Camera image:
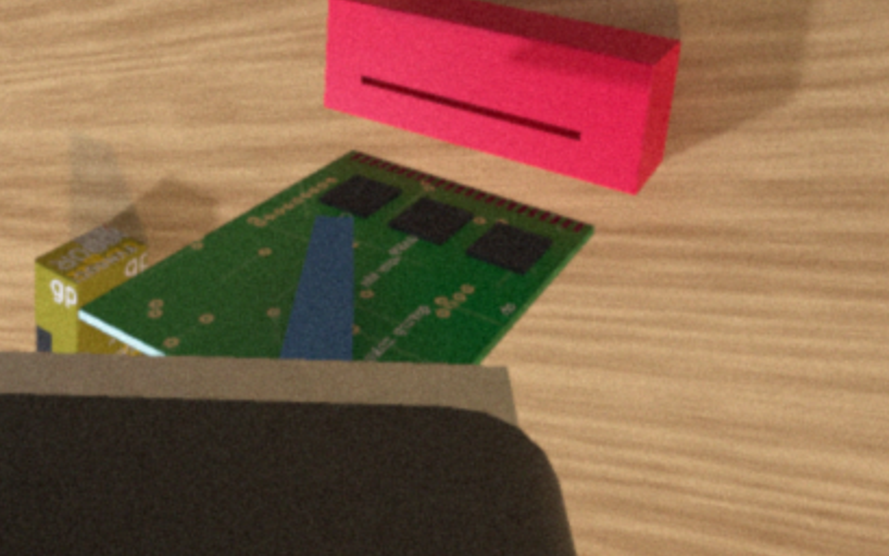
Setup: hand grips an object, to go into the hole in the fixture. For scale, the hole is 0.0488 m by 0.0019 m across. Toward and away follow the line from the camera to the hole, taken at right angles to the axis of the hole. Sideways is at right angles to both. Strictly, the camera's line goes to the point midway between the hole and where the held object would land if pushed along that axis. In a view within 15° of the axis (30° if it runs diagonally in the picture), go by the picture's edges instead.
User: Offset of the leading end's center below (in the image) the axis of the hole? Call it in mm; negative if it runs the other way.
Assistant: 12.6

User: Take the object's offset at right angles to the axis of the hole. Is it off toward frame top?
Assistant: No

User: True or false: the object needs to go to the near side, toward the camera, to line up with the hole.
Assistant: False

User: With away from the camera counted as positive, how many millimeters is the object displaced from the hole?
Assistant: -2.5 mm

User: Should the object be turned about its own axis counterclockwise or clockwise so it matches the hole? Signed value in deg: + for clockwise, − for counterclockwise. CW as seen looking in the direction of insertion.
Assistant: 1

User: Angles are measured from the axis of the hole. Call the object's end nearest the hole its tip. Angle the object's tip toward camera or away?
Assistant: away

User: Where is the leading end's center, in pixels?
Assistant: (465, 188)

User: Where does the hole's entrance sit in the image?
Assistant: (463, 106)

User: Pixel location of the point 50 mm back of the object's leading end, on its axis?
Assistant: (283, 328)

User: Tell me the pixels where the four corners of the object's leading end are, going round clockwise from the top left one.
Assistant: (355, 149), (592, 224), (591, 232), (355, 157)

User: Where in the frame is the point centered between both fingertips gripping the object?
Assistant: (333, 270)

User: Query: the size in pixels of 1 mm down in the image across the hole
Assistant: 5.0

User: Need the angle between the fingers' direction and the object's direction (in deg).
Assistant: 33°

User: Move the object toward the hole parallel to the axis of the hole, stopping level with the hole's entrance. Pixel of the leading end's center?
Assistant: (509, 151)

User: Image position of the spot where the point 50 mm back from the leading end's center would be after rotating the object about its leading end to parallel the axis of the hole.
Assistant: (295, 325)

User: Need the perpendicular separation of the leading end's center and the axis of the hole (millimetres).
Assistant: 12.8 mm
